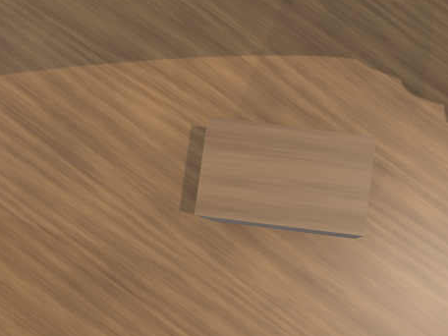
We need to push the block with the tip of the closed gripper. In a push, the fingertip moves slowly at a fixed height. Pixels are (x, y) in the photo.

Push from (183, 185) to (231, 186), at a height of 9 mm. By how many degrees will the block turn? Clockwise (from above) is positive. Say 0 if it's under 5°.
0
